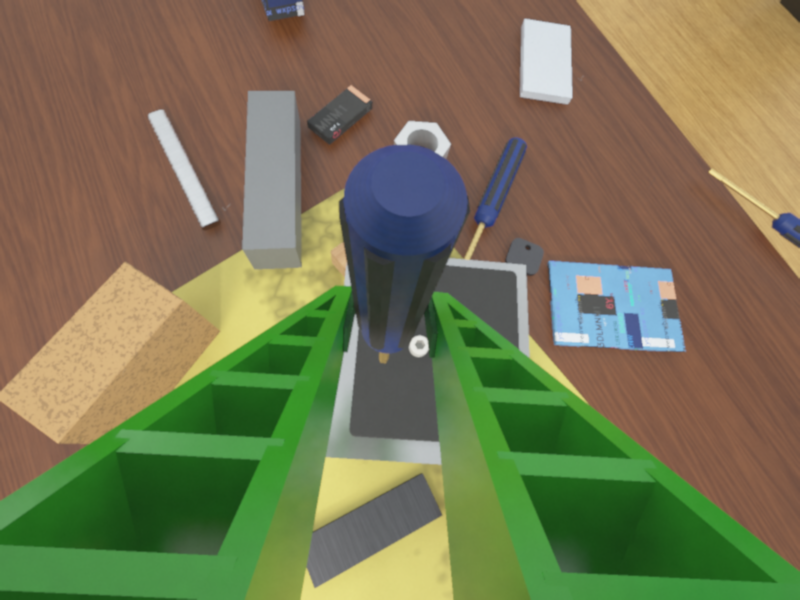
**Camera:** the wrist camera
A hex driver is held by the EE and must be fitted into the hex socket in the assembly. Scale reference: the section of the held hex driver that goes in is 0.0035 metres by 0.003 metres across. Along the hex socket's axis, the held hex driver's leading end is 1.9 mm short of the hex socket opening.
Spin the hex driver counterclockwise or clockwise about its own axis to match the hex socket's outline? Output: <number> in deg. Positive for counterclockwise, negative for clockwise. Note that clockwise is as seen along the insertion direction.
0
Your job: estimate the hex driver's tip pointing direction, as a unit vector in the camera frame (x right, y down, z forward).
[-0.05, 0.28, 0.96]
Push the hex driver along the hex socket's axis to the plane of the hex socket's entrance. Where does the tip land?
(383, 360)
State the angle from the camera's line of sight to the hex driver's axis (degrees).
8°
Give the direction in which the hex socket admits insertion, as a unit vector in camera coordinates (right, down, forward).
[-0.08, 0.32, 0.94]
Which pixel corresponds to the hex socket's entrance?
(420, 344)
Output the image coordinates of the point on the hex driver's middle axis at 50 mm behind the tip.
(387, 332)
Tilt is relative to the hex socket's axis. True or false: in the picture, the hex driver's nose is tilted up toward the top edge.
True
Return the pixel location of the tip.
(383, 359)
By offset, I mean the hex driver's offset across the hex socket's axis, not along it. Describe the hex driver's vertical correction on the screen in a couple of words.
Move it up
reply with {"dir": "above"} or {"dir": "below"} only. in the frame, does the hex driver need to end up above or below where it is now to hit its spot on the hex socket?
{"dir": "above"}
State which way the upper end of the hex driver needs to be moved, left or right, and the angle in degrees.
Right, 2 degrees
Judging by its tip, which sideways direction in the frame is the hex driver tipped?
Right
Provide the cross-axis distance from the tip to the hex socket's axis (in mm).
15.7 mm
